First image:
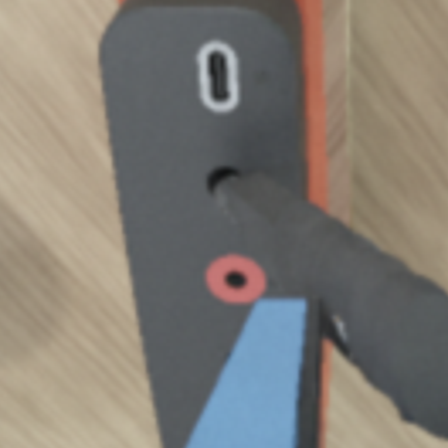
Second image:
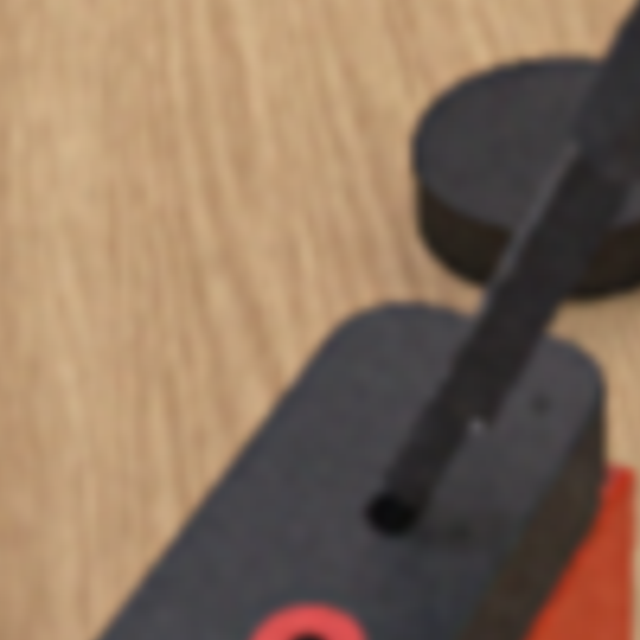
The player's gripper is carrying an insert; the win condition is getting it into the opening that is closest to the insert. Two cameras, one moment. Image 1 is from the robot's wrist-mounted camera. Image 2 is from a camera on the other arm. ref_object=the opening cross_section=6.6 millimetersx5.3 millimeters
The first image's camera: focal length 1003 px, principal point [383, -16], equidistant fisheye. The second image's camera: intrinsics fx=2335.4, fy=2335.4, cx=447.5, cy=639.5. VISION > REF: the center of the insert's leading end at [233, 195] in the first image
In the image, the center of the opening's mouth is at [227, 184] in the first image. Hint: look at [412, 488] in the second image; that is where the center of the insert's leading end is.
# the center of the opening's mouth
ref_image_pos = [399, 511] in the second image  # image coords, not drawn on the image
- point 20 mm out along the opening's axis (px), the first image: [207, 261]
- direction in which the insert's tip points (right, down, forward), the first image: [-0.38, -0.01, 0.93]
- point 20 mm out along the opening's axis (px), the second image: [386, 341]
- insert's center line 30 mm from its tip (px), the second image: [568, 221]
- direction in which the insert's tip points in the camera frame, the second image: [-0.44, 0.71, 0.55]
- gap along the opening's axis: 3.2 mm
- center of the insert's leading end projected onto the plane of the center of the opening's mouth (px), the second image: [413, 514]
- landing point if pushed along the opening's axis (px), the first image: [235, 183]
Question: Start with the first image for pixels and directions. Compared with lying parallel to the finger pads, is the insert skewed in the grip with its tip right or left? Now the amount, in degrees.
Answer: left, 22.3°
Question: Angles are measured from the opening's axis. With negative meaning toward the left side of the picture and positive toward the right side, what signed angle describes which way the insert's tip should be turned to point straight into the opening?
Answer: +16.1°
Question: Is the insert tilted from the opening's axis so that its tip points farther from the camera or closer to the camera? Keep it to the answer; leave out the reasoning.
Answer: farther
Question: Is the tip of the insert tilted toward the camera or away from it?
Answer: away
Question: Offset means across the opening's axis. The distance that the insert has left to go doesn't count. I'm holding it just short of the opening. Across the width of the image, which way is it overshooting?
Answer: To the right.
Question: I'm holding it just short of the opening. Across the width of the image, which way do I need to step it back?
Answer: To the left.
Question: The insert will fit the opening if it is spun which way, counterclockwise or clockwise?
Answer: clockwise
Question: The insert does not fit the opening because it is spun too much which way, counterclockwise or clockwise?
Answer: counterclockwise
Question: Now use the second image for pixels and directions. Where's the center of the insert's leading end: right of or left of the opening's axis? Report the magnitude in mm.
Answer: right, 1.3 mm
